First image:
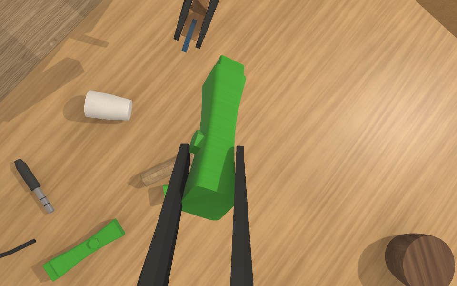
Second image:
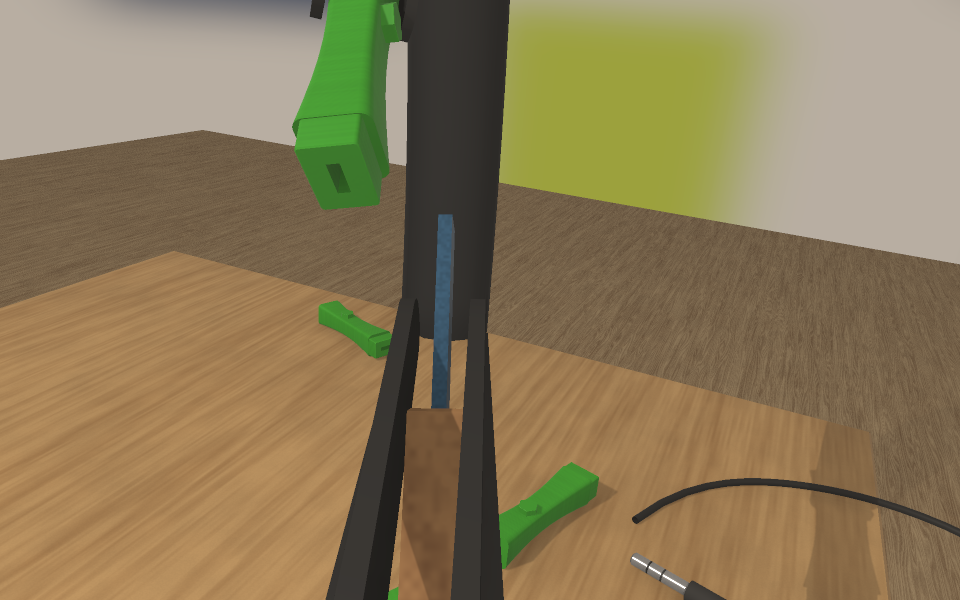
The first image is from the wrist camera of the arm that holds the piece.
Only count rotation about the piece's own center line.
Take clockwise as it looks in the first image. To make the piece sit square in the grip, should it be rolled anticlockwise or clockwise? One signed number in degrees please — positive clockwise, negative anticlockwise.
-26
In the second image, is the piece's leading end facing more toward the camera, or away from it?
toward
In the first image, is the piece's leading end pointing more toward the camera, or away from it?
away
